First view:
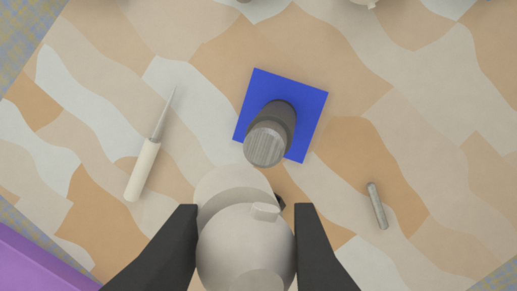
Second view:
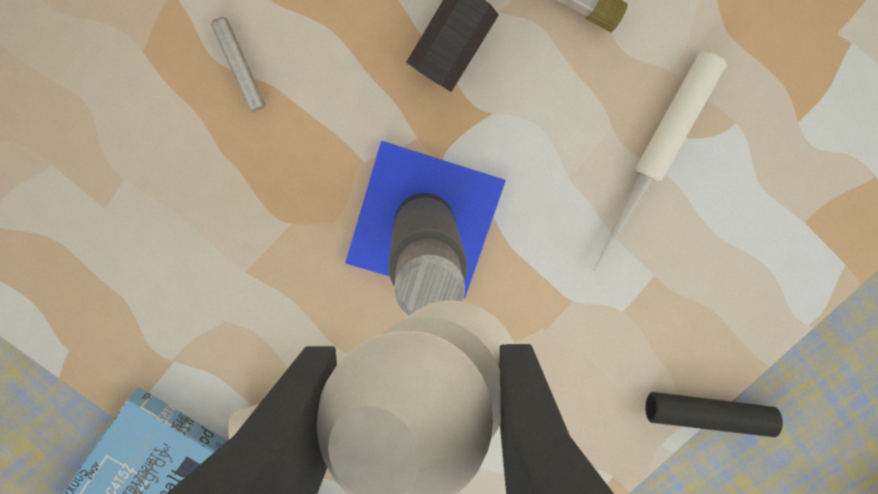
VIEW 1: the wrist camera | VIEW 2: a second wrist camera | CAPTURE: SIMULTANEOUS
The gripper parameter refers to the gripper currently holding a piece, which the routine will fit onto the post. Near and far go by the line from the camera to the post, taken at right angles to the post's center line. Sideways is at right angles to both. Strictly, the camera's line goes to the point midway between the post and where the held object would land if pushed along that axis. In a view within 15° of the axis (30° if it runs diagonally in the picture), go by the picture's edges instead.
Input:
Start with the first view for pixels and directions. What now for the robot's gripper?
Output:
Tilt the piece's rear end 20° to the left, pivoting on its leading end. Shift the piece 0.19 cm to the right and 0.40 cm nearer to the camera. Then guide it straight on.
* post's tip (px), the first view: (263, 149)
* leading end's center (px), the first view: (232, 198)
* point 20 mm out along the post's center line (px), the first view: (257, 161)
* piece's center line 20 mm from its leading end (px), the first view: (242, 235)
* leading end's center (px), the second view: (454, 365)
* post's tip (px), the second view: (429, 291)
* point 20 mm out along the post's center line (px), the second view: (431, 317)
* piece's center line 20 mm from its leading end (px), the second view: (422, 399)
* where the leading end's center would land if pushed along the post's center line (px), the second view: (442, 281)
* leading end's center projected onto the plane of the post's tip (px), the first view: (255, 154)
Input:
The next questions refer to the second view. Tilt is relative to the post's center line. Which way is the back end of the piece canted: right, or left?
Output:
It's canted left.
